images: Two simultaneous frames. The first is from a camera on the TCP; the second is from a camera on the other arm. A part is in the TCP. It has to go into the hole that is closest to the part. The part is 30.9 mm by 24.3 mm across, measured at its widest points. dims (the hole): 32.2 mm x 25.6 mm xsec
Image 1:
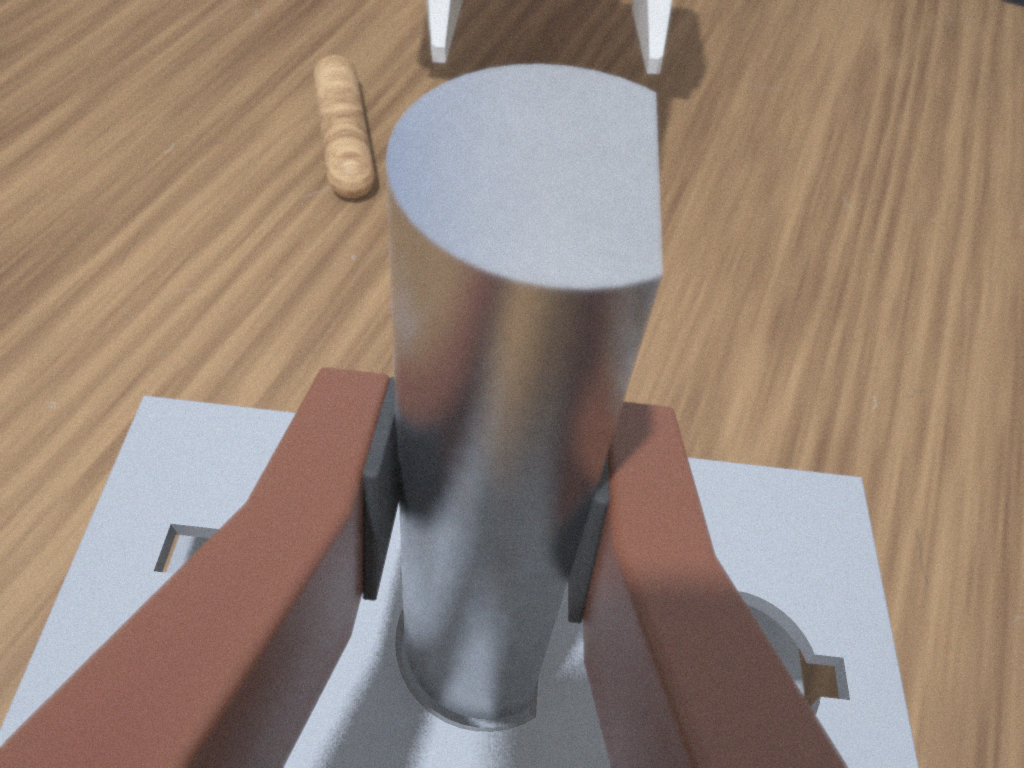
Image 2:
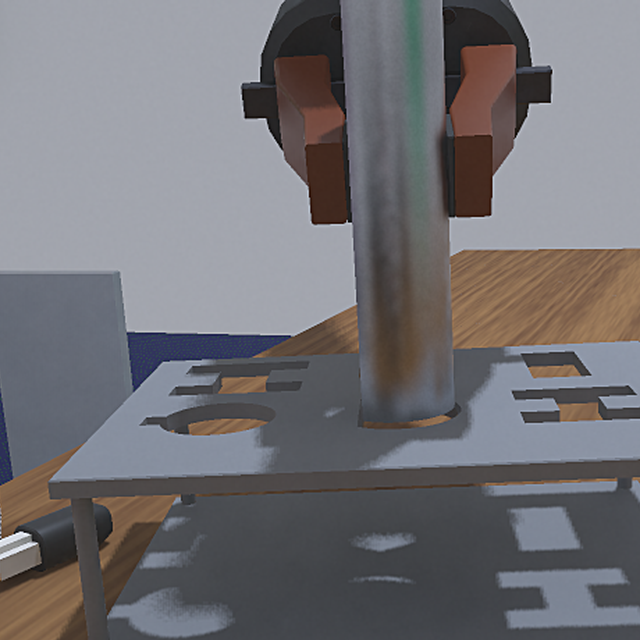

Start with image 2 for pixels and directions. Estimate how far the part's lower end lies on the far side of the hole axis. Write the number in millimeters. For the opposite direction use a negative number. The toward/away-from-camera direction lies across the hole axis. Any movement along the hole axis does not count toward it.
-0.2
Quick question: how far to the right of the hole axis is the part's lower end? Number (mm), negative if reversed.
-0.1
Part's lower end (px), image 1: [486, 635]
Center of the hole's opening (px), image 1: [485, 638]
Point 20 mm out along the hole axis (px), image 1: [492, 594]
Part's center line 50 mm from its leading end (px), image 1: [507, 502]
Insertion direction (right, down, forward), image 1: [-0.08, 0.61, 0.79]
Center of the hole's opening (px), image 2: [397, 410]
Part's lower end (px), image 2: [397, 406]
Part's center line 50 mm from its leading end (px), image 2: [388, 218]
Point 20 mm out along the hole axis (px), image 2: [394, 338]
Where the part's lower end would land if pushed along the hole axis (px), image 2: [397, 411]
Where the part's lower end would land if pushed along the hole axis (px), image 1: [486, 637]
